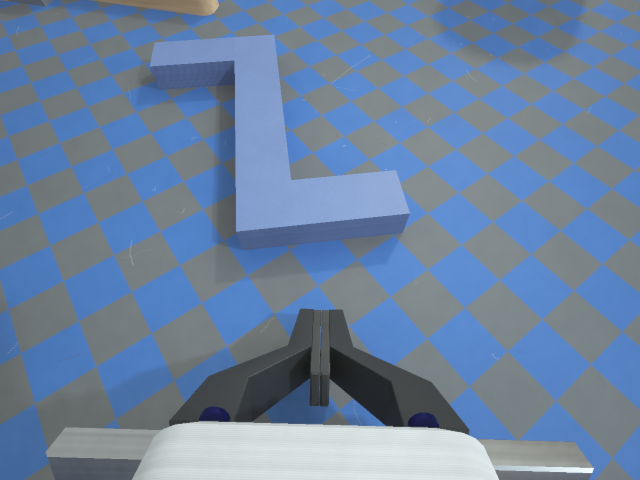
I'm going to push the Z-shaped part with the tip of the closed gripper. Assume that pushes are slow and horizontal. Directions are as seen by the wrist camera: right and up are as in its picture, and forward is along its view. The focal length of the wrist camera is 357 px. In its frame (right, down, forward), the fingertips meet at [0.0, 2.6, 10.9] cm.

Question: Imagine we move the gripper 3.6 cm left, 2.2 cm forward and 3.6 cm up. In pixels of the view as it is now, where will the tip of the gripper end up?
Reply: [224, 213]

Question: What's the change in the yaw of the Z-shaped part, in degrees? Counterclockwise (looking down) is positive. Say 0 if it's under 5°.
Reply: -10
